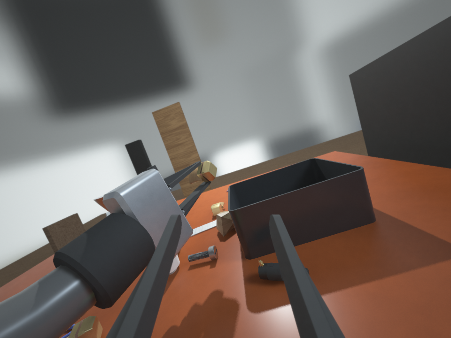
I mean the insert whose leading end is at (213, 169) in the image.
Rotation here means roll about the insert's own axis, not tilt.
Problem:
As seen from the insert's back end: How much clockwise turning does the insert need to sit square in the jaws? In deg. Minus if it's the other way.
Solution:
-30
